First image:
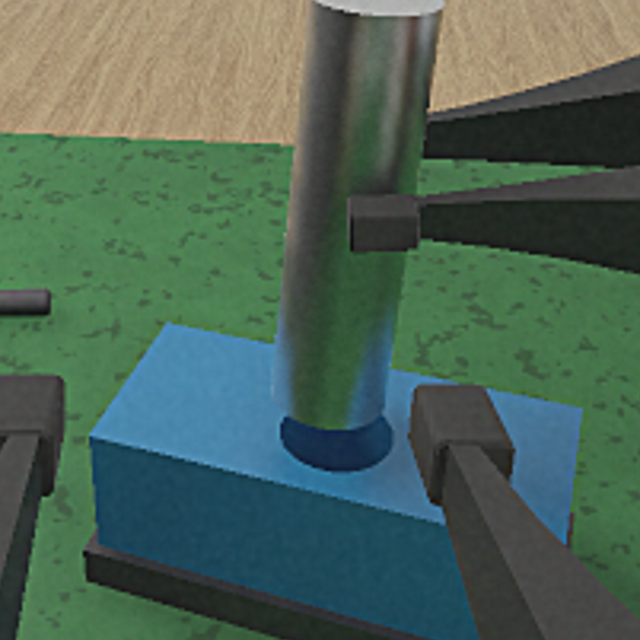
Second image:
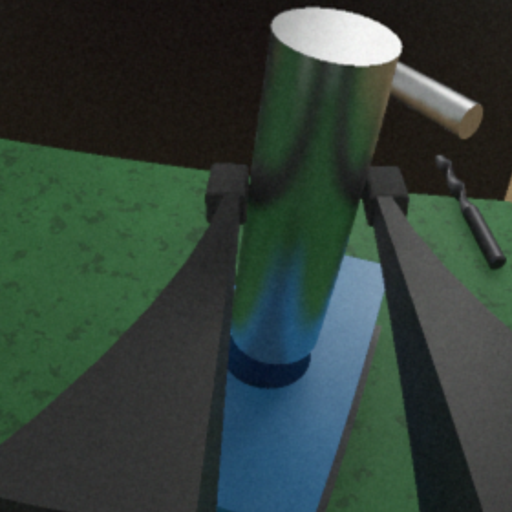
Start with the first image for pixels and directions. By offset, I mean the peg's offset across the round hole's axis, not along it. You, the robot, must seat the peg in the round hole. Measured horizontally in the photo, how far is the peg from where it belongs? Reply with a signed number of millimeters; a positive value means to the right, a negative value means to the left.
-3 mm

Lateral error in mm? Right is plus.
-3 mm

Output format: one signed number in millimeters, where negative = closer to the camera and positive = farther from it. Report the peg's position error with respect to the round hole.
1

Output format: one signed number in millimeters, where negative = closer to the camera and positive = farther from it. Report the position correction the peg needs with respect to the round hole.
-1

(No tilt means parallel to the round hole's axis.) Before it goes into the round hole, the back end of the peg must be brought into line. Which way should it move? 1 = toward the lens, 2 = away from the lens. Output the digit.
1

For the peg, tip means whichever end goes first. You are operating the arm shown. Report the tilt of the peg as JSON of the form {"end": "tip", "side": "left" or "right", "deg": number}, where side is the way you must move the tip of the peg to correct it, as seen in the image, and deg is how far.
{"end": "tip", "side": "right", "deg": 3.5}
